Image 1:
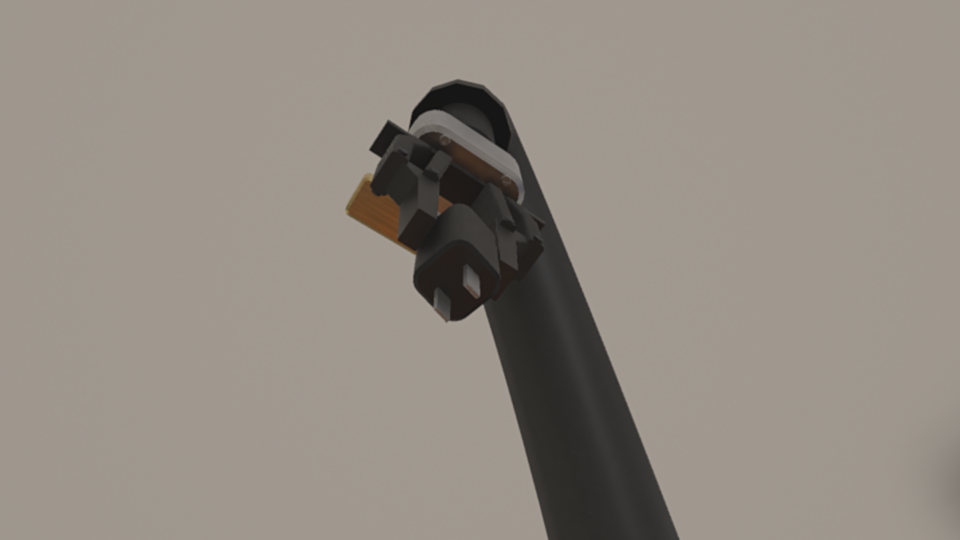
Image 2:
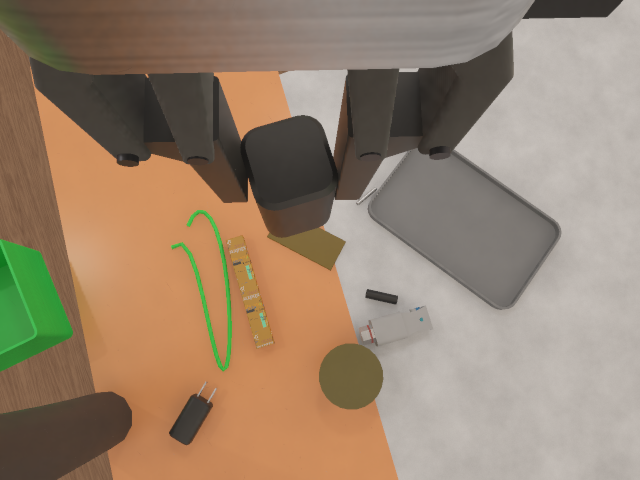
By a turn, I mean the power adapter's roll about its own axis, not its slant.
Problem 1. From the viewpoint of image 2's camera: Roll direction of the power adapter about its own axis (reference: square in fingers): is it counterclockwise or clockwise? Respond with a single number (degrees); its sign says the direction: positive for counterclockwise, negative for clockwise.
15
